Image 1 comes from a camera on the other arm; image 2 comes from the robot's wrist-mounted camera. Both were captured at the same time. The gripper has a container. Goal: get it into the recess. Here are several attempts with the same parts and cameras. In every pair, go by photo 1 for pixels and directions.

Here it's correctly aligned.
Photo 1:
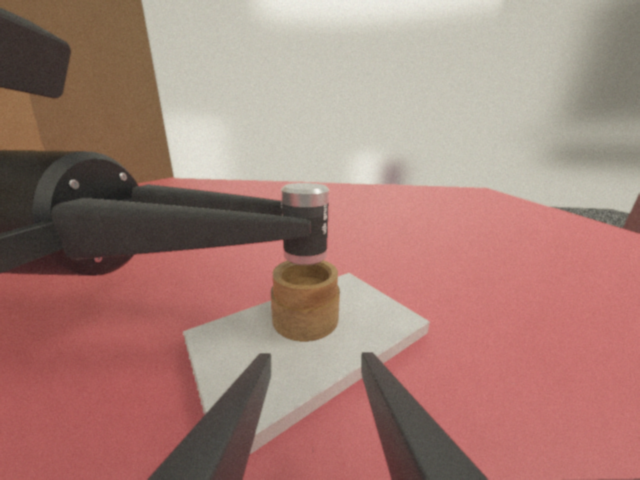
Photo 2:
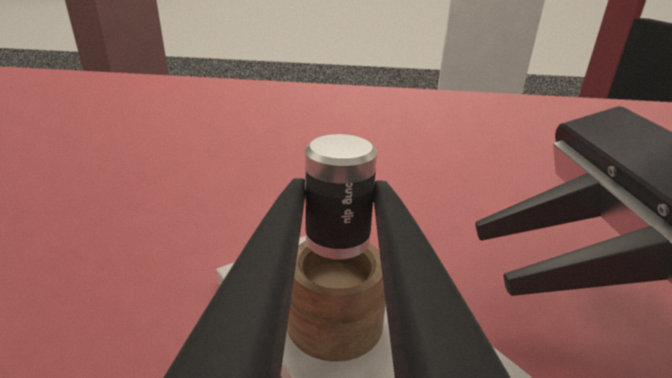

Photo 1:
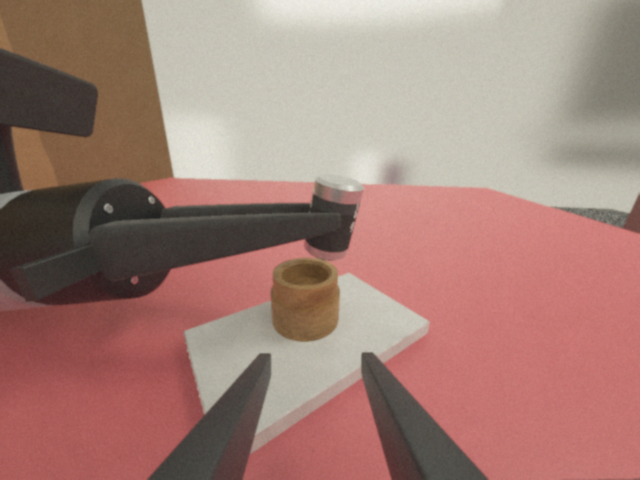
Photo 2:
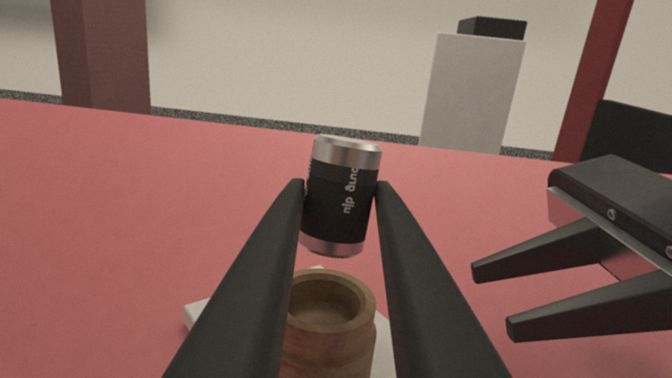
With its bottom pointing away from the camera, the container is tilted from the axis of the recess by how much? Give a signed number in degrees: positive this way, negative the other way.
+5

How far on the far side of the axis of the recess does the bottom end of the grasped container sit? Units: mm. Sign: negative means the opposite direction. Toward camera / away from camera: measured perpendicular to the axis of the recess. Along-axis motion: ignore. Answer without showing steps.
-2

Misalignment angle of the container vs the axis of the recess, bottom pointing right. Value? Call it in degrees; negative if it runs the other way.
-9

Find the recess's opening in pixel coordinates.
(305, 271)

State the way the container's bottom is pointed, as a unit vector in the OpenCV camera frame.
[-0.17, 0.89, 0.42]

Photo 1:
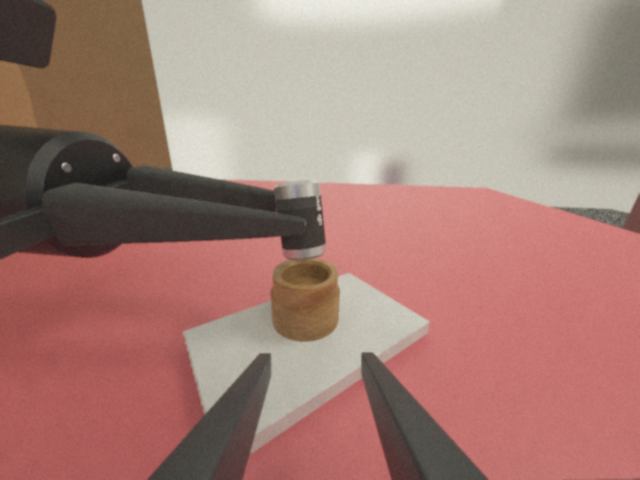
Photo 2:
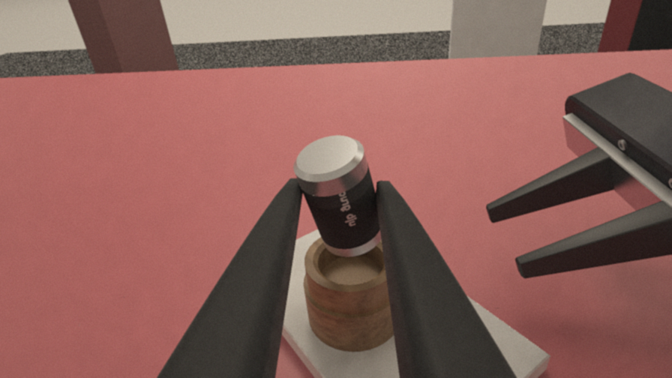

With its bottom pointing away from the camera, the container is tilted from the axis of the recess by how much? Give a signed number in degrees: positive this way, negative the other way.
-11

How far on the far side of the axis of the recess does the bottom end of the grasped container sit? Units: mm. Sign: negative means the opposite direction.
-2

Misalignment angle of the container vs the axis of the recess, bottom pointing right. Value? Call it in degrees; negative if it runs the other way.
+6

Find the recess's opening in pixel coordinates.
(305, 271)

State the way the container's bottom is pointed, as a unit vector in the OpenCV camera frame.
[0.11, 0.98, 0.16]

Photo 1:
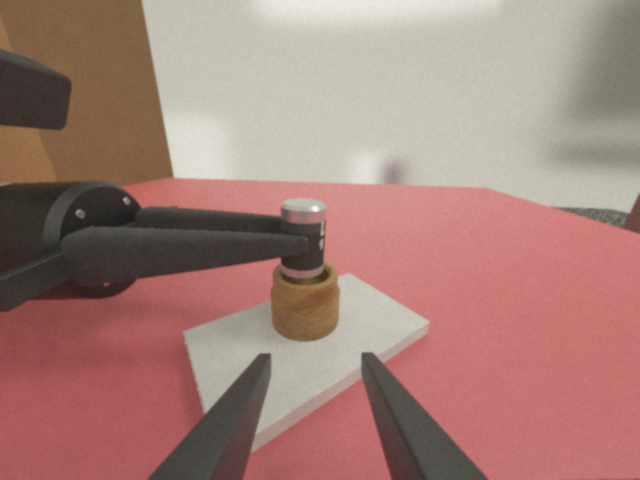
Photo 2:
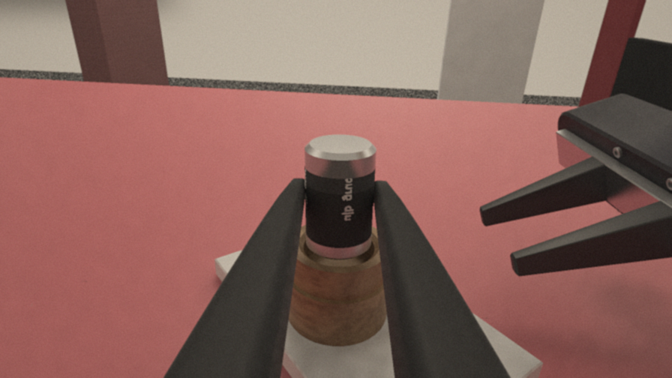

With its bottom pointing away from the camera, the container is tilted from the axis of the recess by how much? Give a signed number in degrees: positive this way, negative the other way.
-1

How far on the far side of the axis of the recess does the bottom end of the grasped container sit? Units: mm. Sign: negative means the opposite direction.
+1

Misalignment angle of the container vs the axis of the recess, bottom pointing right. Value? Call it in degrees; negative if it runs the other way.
-2

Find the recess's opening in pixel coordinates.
(305, 271)

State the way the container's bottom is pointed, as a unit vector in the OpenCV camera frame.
[-0.05, 0.94, 0.34]

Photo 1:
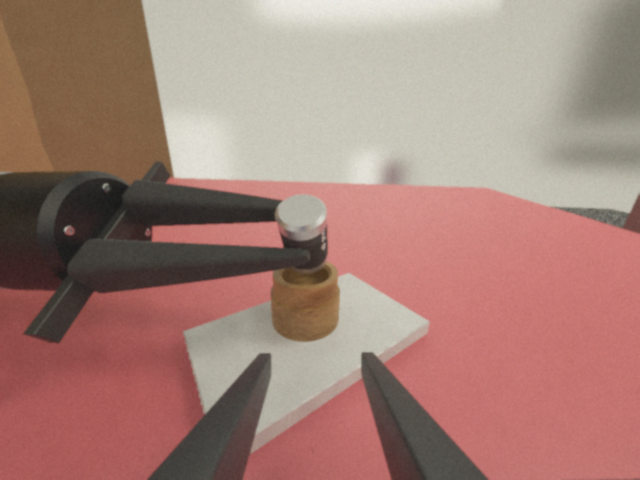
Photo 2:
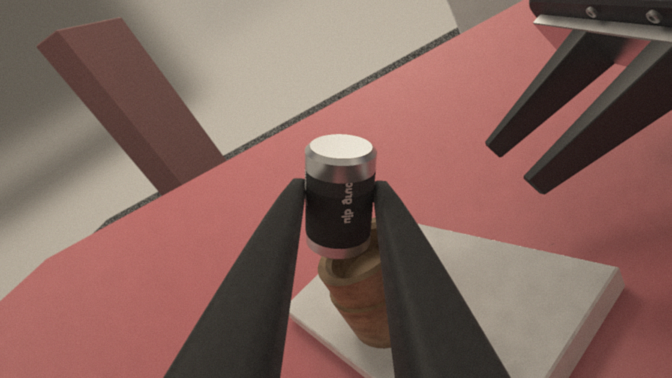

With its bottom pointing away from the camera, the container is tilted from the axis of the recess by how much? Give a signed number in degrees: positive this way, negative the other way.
+31

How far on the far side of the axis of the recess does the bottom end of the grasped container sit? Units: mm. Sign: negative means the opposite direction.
+7

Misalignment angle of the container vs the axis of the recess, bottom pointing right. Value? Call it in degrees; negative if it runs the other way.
+5

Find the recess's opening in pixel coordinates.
(305, 271)

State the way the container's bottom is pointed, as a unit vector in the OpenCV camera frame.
[0.05, 0.62, 0.78]
